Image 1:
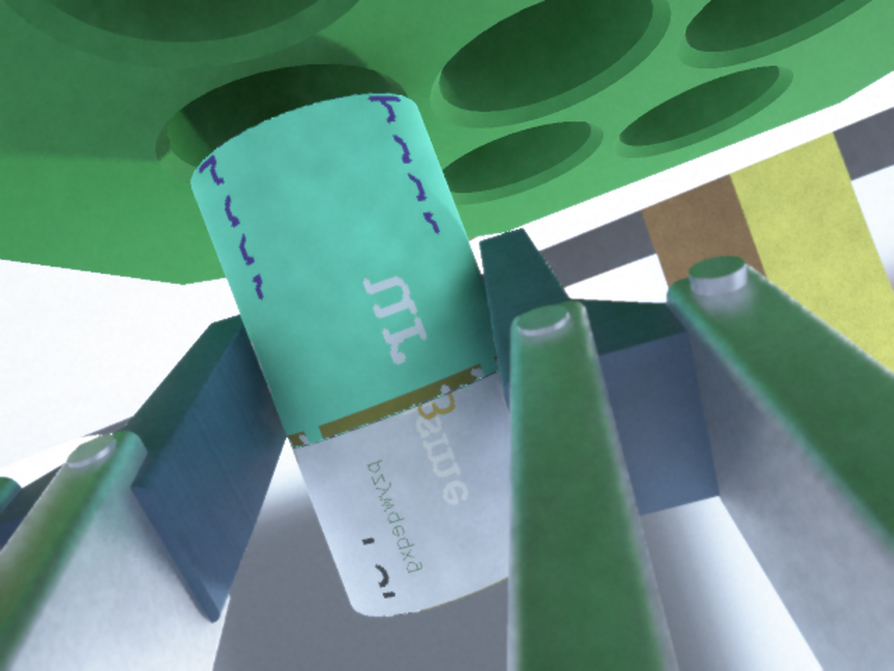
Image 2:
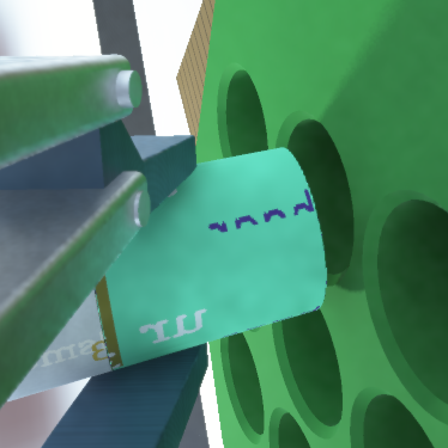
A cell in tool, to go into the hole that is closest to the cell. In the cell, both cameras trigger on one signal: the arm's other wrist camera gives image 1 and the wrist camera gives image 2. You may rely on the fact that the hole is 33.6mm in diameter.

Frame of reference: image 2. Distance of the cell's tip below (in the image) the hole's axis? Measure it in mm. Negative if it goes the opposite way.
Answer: 5.3

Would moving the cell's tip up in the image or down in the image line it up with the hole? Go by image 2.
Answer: up

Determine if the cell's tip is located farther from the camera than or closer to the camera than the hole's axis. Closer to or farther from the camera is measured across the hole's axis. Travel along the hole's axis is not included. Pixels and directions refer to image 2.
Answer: closer

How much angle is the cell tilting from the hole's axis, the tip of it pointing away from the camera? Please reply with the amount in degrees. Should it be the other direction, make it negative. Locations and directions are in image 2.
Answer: -8

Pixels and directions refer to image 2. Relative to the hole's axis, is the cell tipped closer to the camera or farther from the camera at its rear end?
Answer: farther
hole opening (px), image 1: (287, 136)
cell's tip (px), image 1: (306, 149)
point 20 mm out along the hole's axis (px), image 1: (322, 262)
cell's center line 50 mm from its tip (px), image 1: (435, 483)
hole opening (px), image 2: (309, 198)
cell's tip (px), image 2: (298, 227)
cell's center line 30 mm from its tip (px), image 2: (143, 264)
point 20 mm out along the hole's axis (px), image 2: (218, 216)
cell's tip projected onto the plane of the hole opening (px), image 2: (322, 221)
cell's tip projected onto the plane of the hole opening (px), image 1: (296, 113)

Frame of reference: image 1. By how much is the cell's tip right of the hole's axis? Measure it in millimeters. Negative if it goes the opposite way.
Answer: 2.2

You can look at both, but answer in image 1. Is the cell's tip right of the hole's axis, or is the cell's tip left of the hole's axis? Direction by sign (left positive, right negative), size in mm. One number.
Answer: -2.2

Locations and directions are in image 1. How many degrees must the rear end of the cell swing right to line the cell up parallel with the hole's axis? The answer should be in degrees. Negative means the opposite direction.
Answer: -5
